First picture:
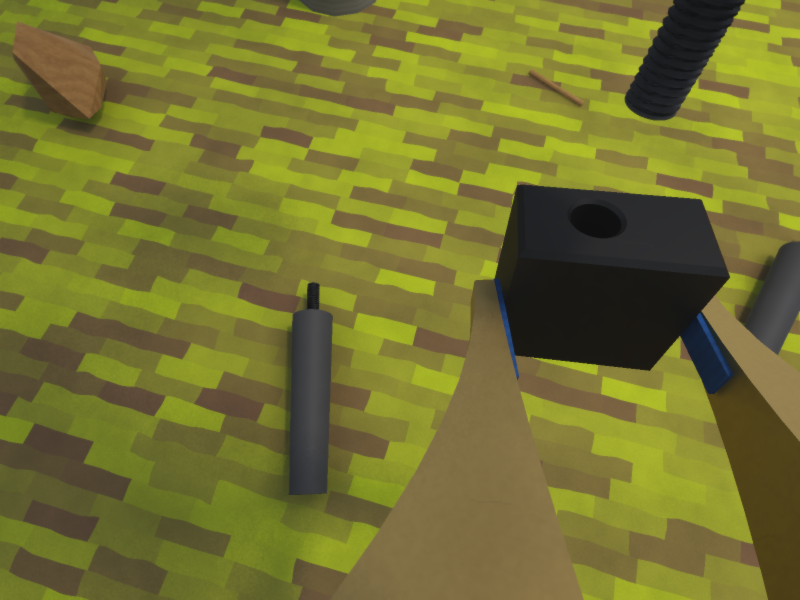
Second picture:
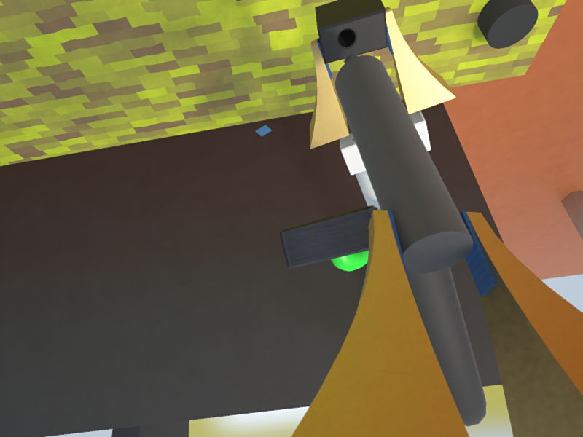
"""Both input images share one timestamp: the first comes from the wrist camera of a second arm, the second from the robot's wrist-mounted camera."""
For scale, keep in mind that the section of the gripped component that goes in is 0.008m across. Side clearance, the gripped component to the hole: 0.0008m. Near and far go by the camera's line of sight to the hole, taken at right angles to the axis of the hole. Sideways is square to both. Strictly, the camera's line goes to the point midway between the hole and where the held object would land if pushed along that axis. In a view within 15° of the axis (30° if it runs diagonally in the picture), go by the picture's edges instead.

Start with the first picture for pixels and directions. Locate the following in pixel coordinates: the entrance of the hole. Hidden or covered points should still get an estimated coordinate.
(596, 217)
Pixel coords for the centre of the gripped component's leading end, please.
(649, 106)
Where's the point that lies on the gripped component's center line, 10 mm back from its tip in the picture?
(687, 37)
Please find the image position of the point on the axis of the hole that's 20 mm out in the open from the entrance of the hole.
(638, 123)
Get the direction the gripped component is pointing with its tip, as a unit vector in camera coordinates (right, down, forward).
[-0.08, 0.58, 0.81]
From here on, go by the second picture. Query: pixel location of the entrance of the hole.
(346, 38)
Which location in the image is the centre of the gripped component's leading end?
(351, 60)
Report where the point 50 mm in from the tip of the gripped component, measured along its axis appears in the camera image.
(374, 113)
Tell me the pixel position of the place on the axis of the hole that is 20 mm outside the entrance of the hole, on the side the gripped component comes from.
(350, 54)
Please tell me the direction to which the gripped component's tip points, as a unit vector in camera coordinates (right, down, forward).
[-0.08, -0.75, 0.66]
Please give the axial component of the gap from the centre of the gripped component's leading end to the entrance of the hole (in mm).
23.9 mm
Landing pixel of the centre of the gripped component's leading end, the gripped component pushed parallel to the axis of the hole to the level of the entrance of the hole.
(347, 41)
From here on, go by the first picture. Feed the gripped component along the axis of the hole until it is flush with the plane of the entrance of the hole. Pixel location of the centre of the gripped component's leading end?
(597, 222)
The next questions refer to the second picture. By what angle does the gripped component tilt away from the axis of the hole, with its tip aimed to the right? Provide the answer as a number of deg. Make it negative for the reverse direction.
-5
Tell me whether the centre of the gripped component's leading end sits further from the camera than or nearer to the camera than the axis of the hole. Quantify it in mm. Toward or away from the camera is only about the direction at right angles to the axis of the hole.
Further, 1.4 mm
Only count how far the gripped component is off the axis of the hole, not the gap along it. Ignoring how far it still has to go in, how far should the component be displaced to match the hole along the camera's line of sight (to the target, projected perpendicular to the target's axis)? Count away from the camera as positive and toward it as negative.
-1.4 mm
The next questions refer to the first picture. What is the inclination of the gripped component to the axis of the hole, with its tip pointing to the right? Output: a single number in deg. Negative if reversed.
-5
